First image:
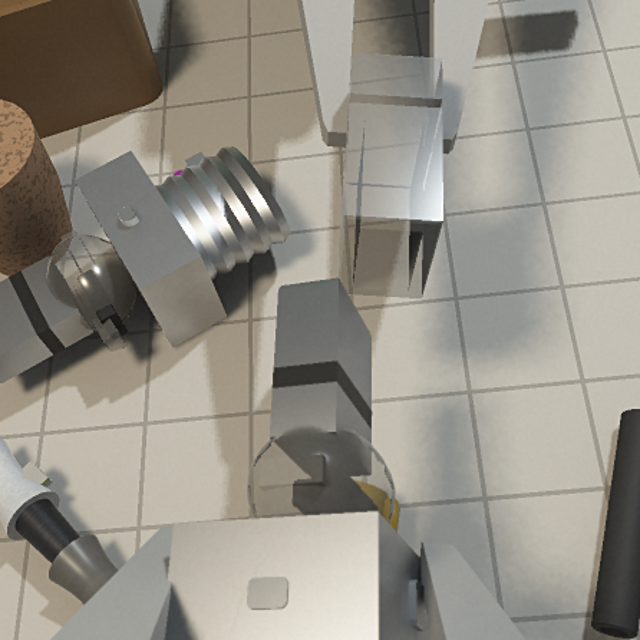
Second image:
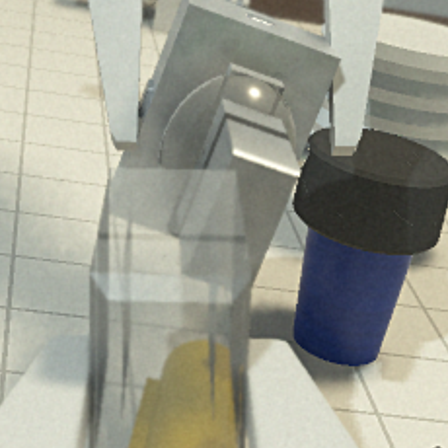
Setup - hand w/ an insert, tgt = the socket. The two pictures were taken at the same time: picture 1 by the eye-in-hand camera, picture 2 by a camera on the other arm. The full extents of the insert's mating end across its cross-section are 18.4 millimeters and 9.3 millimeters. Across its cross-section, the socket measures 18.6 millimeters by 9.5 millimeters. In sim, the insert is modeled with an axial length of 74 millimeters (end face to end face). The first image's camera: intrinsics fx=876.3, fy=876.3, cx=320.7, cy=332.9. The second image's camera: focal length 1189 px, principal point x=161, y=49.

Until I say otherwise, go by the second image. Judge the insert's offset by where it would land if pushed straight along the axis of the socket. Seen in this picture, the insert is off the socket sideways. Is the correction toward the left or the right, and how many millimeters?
Toward the left, 9.0 mm
